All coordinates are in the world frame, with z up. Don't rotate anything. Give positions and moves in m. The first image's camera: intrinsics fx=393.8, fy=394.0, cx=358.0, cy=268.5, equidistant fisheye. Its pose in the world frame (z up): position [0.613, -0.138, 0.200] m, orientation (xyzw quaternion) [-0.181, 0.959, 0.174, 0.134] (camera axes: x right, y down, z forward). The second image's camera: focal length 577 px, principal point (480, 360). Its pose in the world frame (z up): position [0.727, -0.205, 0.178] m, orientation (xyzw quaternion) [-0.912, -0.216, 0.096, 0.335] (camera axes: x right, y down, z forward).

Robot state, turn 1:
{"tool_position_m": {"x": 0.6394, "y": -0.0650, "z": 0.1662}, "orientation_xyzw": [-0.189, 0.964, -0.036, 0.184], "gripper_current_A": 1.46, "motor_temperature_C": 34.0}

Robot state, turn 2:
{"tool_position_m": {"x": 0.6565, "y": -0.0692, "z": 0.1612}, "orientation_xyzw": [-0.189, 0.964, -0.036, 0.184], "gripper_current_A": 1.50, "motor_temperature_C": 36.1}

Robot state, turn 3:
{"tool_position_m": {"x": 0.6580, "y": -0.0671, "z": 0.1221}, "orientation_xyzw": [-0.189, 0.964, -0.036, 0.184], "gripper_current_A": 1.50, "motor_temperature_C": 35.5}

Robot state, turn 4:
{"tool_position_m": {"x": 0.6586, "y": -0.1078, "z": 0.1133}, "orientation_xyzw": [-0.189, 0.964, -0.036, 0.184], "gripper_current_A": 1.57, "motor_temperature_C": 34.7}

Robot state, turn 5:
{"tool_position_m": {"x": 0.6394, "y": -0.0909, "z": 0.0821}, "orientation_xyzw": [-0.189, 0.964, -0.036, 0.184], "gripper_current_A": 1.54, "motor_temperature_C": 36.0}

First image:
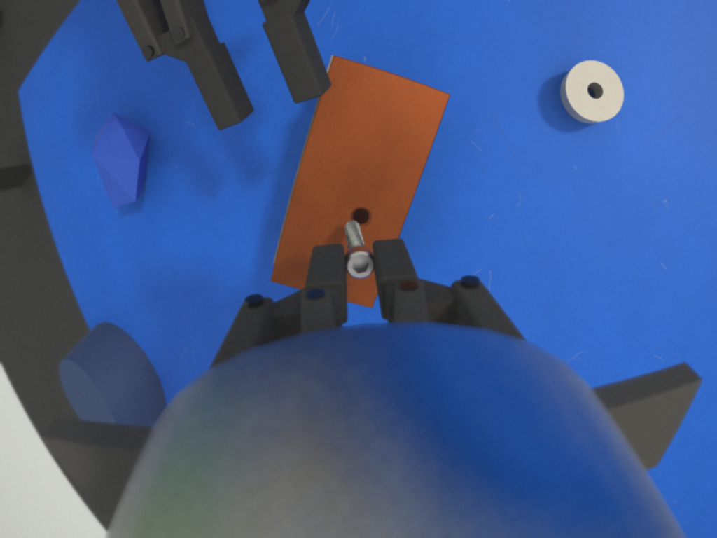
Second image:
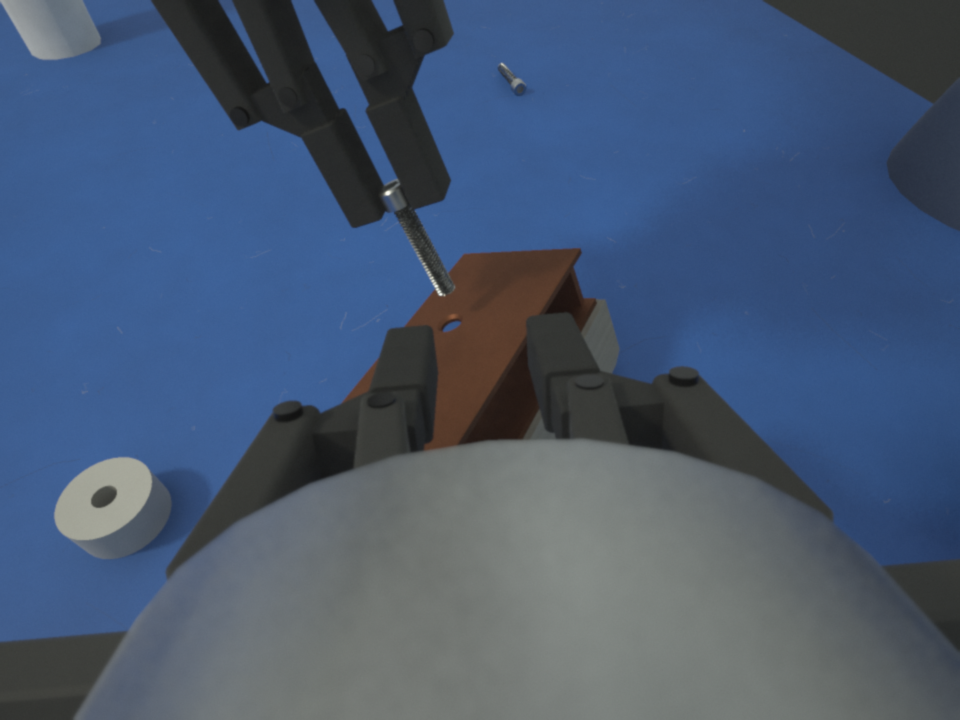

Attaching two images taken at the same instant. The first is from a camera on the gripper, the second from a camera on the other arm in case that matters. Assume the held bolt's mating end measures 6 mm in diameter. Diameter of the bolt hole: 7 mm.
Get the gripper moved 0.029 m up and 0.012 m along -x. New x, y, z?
{"x": 0.6274, "y": -0.0909, "z": 0.1111}

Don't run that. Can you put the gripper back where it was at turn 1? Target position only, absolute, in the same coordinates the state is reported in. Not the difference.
{"x": 0.6394, "y": -0.0650, "z": 0.1662}

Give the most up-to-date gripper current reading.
1.54 A
